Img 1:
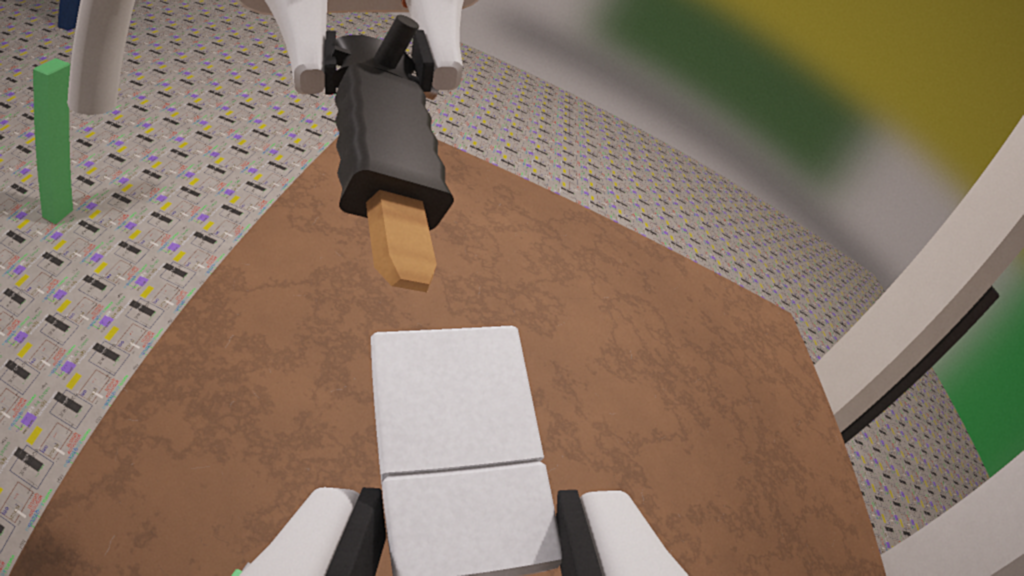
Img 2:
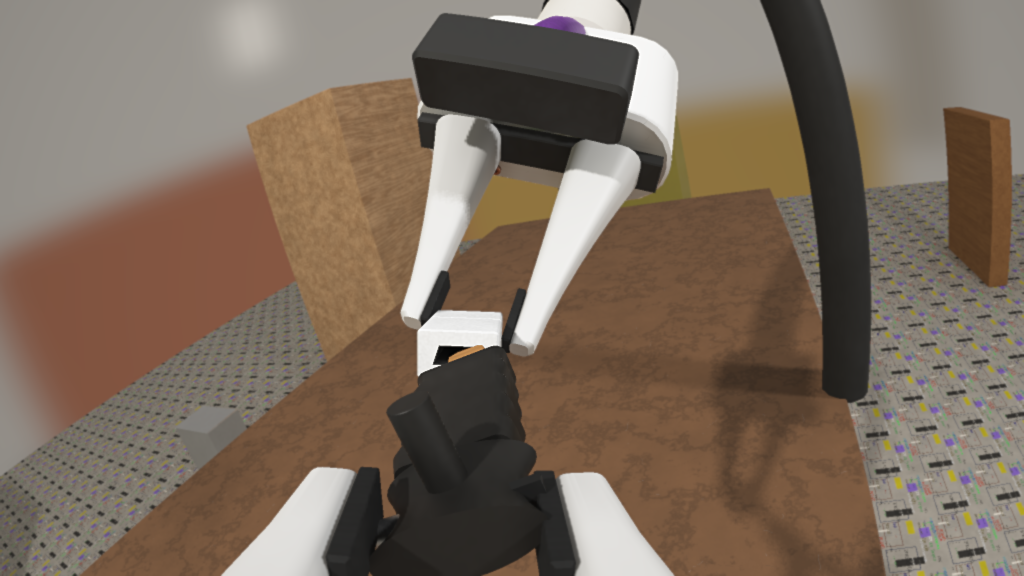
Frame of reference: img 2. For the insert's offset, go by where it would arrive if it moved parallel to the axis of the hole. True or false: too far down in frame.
False

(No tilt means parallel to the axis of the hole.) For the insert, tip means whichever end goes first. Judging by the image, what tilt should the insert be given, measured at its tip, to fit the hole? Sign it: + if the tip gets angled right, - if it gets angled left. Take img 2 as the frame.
4°

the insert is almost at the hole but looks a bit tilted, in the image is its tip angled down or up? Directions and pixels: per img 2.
its tip is angled up.

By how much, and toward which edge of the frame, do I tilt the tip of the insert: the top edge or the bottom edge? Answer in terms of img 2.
5° toward the bottom edge

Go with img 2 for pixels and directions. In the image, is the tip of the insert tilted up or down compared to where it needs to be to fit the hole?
up

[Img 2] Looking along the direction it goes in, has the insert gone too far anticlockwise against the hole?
Yes

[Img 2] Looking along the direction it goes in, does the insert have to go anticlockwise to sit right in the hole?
No

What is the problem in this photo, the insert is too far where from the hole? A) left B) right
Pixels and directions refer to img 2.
B

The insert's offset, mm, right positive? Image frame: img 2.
4 mm

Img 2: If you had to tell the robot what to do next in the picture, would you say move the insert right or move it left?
I'd say move it left.
